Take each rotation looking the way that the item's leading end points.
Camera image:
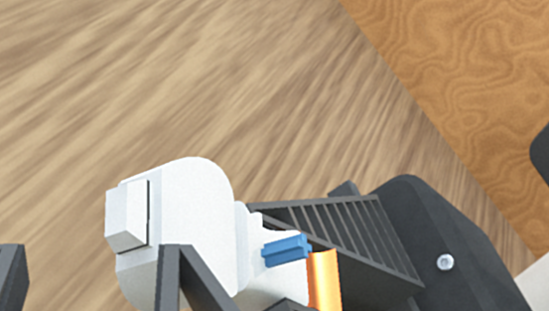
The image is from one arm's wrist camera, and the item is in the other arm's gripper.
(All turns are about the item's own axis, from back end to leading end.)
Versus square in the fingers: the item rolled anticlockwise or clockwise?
anticlockwise
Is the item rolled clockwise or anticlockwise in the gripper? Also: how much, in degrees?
anticlockwise, 19°
